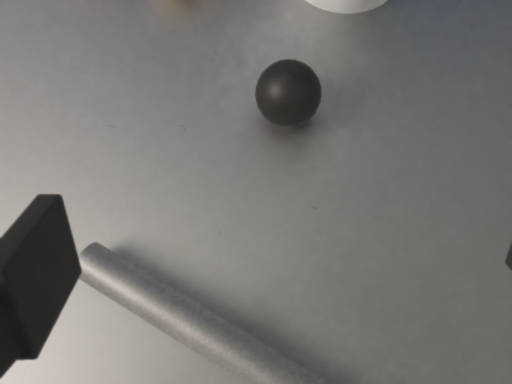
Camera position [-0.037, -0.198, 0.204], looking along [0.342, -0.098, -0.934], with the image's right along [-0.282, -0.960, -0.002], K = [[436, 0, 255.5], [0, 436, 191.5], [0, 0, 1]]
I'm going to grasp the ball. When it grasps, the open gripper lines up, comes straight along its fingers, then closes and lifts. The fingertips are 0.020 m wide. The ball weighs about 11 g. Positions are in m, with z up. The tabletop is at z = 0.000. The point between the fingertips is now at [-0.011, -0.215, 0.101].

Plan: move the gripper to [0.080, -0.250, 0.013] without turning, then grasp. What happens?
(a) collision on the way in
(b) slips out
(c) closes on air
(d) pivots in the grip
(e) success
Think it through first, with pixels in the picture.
Open fingertips: [185, 94] and [396, 90]
Their height above the table: 0.013 m
Way in: clear.
The fingers overlap it by 0.021 m from their tips.
Width at the pads: 0.032 m
Once gripped, the pads press on it head-on.
Weight: about 11 g
Center of mass: [288, 93]
The pads can hold that.
Answer: e

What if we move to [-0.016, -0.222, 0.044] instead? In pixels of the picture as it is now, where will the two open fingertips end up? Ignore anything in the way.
[157, 283] and [454, 276]
